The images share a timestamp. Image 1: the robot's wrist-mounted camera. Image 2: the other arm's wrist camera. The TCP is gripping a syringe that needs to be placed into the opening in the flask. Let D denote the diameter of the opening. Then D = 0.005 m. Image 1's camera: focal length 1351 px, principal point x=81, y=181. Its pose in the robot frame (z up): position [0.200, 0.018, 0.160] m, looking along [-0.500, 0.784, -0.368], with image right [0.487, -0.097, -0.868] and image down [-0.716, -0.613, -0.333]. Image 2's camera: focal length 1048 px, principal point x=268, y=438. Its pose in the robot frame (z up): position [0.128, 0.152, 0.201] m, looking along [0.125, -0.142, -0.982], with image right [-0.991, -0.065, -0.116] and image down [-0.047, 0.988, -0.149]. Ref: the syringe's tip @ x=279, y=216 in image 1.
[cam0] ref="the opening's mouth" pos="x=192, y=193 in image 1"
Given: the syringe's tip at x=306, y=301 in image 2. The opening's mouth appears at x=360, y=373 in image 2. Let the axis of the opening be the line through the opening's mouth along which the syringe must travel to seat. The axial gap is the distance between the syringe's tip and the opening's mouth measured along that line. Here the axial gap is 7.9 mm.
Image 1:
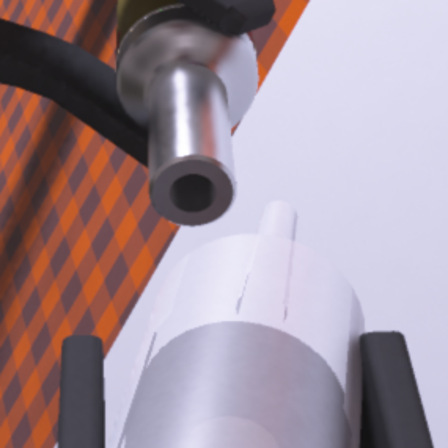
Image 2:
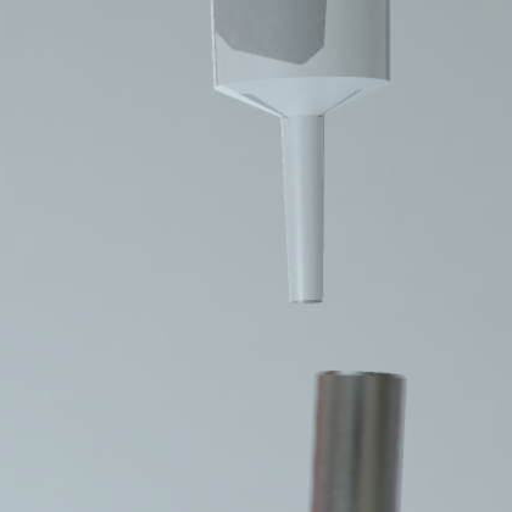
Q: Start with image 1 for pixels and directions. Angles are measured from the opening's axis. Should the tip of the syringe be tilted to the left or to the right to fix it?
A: The tip should be tilted to the left.
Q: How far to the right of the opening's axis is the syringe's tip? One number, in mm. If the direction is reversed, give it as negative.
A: 8.7
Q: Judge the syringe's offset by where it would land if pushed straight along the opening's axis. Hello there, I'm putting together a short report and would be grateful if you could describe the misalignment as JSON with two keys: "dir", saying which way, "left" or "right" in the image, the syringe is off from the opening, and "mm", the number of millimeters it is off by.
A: {"dir": "right", "mm": 8.7}
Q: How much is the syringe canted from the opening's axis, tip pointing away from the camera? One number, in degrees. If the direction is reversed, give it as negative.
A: 10
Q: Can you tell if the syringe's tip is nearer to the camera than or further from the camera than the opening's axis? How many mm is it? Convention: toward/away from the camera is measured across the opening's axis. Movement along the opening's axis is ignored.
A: Nearer, 1.5 mm
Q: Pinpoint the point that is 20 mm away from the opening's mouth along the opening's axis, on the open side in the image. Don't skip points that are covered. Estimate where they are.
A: x=199, y=311
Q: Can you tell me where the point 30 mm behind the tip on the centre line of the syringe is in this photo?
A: x=248, y=375
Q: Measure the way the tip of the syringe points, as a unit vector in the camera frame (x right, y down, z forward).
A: [0.21, -0.41, 0.89]
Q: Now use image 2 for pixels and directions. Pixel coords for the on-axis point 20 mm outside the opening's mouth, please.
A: x=369, y=177
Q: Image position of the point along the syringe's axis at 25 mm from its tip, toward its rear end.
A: x=301, y=57
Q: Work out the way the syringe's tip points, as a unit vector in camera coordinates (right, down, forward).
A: [0.03, 0.97, 0.23]
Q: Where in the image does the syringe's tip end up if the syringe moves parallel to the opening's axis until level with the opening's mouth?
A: x=302, y=374
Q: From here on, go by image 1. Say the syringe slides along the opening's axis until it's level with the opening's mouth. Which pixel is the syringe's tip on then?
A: x=273, y=174
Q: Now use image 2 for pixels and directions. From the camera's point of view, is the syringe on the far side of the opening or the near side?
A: The far side
